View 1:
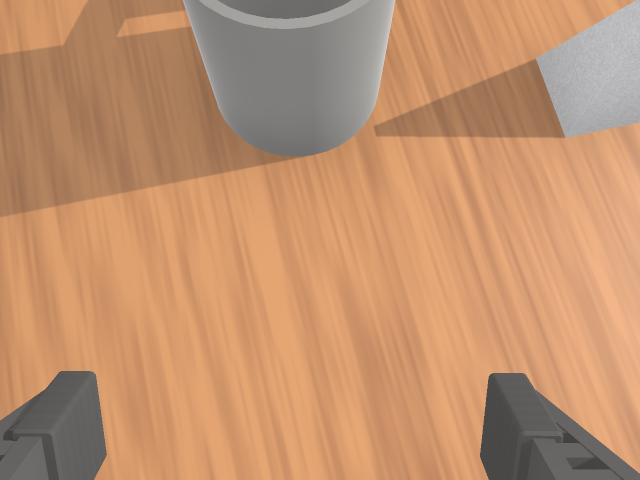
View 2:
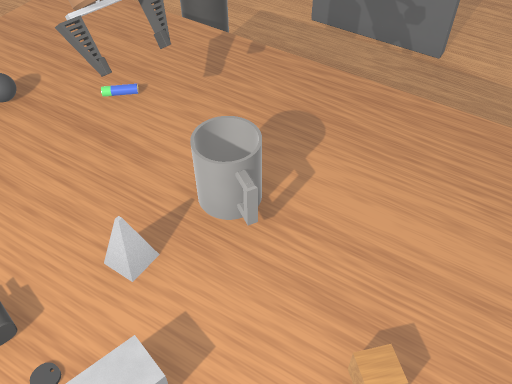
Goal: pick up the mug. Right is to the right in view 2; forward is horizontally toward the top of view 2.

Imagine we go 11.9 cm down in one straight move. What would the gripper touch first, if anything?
The table
